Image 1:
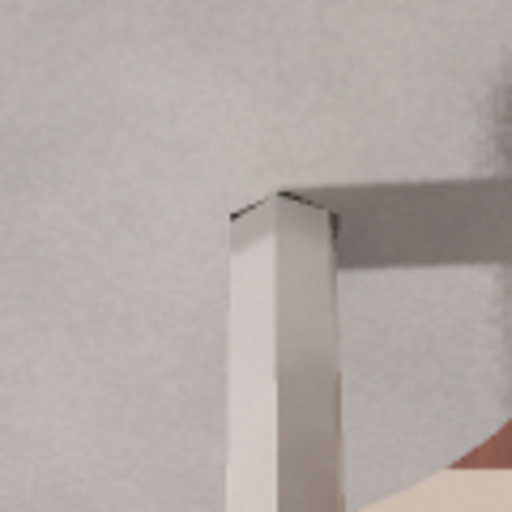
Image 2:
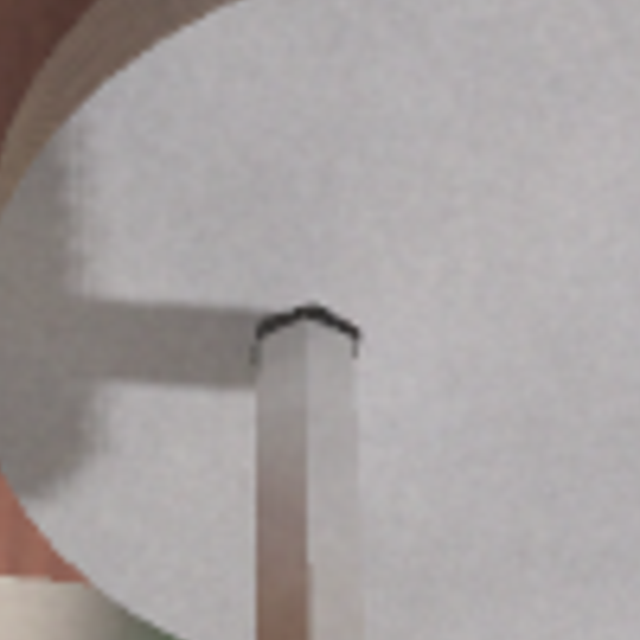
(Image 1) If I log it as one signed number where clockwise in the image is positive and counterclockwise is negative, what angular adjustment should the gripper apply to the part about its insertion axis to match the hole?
9°
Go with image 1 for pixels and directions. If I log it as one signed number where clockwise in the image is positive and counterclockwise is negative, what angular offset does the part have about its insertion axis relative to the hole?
-9°
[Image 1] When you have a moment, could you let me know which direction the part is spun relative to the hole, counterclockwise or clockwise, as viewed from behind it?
Counterclockwise
